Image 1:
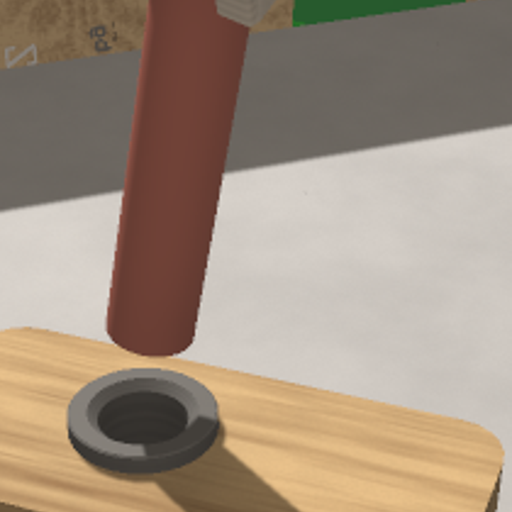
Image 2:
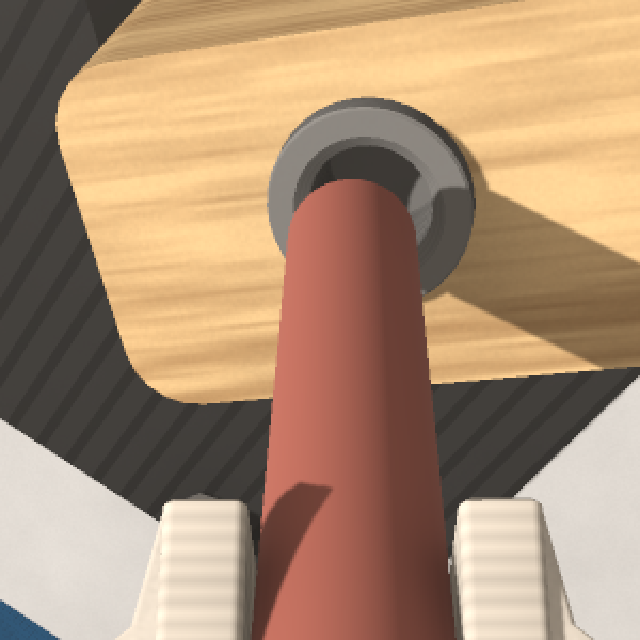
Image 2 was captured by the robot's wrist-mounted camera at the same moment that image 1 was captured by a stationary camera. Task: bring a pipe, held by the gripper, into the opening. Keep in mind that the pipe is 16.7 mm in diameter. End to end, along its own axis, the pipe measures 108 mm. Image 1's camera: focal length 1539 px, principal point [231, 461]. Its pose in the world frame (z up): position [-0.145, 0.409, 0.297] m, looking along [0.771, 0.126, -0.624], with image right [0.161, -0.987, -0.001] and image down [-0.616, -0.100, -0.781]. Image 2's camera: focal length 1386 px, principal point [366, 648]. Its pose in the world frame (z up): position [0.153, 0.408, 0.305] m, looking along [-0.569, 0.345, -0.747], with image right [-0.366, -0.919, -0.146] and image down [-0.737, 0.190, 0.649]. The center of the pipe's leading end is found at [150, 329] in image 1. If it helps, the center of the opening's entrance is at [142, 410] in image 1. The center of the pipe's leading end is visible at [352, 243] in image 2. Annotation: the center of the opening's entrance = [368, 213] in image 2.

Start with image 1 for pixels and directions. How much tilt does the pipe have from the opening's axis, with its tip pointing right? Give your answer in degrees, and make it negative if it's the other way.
-9

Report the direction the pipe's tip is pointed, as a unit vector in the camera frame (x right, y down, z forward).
[-0.16, 0.75, 0.64]

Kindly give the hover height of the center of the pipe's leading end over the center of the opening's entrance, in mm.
16.8 mm

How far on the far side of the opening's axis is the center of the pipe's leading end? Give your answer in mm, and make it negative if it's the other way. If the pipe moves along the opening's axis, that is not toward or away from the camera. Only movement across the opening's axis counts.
2.5

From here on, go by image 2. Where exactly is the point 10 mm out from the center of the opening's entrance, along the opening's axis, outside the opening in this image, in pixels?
[358, 243]

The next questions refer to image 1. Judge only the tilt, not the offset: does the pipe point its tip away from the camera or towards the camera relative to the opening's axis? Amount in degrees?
away, 3°

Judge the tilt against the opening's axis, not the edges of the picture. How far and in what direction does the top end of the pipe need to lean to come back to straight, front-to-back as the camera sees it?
3° away from the camera

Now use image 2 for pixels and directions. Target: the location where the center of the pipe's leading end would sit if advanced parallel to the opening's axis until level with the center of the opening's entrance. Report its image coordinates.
[370, 191]

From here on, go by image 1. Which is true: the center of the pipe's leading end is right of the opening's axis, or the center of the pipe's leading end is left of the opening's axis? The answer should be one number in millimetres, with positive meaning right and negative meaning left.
2.1

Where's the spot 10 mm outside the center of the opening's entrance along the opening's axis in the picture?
[140, 367]

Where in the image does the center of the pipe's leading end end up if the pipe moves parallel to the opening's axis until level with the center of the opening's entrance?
[153, 402]

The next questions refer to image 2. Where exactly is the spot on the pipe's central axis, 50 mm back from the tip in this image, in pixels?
[352, 432]

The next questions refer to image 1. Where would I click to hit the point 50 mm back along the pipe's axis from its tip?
[188, 87]
